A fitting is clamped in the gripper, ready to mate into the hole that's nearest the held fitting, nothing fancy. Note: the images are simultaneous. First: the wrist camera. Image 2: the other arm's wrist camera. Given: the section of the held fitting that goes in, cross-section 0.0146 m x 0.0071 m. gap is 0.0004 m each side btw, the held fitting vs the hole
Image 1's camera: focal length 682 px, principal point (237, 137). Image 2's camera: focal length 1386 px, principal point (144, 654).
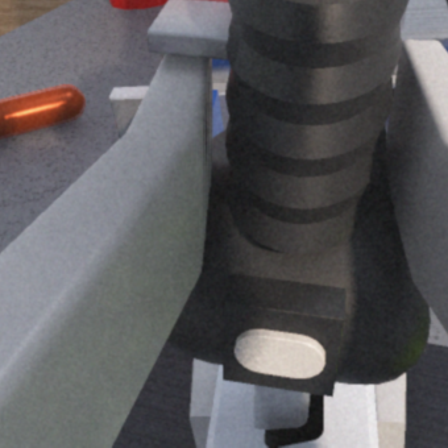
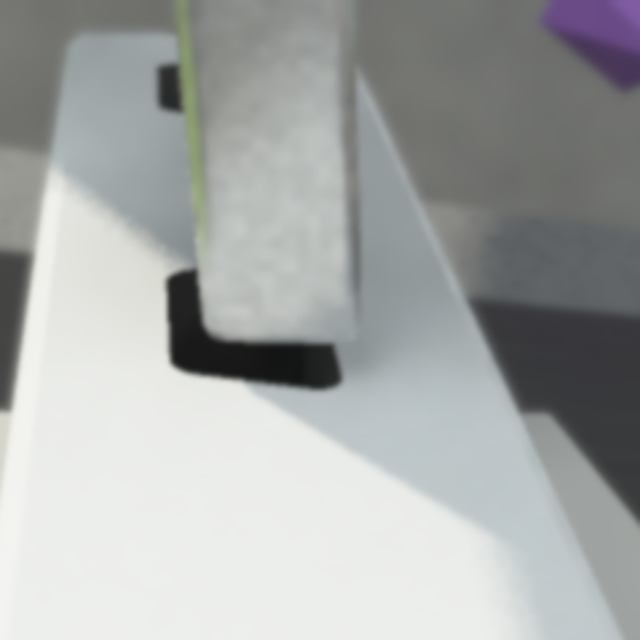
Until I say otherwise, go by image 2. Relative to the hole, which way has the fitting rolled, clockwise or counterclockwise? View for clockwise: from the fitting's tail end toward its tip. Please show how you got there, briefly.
Across its tip, its midline runs from (210, 294) to (350, 281)
Matched to the hole, that would run from (210, 296) to (350, 280)
So it's rolled about 4° clockwise
=> Clockwise

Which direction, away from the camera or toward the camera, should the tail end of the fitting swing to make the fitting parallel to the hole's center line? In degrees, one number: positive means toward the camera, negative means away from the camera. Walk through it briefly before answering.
If it were straight, the fitting would be seen about 67° from end-on
It's seen about 68° from end-on
Its tail end leans 68 - 67 = 1° away from the camera, so its tip points toward the camera
=> 1
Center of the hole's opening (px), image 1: (295, 399)
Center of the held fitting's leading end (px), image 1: (284, 389)
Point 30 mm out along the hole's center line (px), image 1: (280, 232)
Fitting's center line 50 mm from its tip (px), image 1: (311, 71)
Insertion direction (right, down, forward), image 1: [0.10, 0.86, 0.51]
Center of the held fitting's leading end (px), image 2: (280, 288)
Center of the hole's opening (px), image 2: (247, 318)
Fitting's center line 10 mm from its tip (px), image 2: (266, 71)
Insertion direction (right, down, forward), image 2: [-0.01, 0.79, 0.61]
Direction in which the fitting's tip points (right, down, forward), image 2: [0.12, 0.80, 0.58]
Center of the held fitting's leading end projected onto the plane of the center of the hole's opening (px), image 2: (277, 322)
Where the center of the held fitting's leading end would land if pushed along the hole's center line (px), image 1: (285, 397)

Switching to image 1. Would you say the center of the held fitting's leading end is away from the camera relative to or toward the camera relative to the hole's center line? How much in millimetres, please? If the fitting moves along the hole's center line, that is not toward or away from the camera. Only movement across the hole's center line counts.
Away, 0.6 mm
